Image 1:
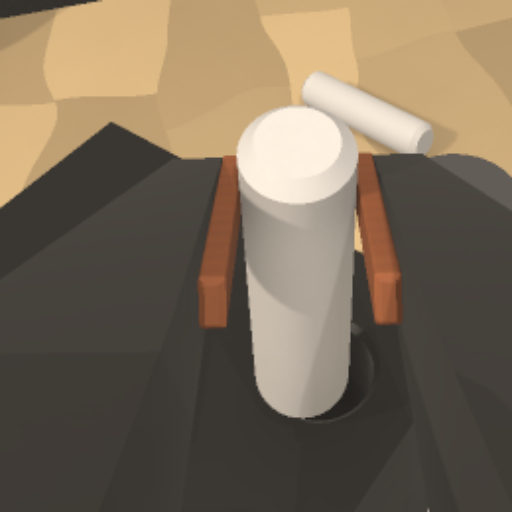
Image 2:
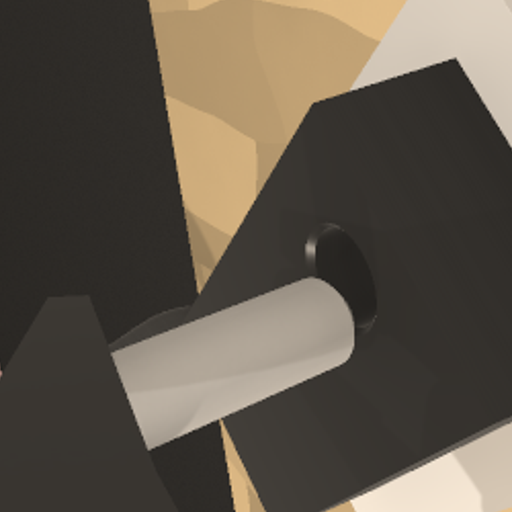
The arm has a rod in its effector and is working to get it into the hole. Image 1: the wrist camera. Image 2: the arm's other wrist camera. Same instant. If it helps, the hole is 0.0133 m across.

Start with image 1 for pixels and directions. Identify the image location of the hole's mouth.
(321, 366)
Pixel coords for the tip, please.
(302, 375)
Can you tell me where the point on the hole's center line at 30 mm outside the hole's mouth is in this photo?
(292, 195)
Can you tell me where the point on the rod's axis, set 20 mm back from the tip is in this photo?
(300, 285)
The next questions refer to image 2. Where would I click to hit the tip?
(329, 318)
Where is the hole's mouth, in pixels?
(339, 280)
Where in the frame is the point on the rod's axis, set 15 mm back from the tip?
(233, 358)
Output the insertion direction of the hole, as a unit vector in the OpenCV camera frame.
[0.91, -0.34, 0.25]
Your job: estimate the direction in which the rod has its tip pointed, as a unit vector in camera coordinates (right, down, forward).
[0.84, -0.32, 0.43]
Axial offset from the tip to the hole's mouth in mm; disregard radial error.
4.1 mm
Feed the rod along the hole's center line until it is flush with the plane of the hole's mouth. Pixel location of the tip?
(358, 307)
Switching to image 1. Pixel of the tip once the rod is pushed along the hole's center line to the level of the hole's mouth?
(305, 396)
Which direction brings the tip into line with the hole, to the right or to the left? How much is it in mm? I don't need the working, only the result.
2.5 mm right
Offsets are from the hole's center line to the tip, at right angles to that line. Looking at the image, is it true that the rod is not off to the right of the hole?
Yes
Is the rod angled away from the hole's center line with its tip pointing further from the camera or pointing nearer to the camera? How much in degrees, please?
10° further
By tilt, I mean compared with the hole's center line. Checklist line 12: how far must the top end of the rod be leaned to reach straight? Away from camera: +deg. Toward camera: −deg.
10°
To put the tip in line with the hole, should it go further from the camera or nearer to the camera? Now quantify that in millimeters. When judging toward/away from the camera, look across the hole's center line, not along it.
3.6 mm further
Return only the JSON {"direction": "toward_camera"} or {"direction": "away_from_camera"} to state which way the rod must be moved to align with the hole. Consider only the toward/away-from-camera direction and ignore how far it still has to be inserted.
{"direction": "away_from_camera"}
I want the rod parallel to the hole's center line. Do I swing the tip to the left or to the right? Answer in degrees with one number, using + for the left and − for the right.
-5
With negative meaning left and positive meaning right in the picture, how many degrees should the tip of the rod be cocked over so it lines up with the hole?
5°
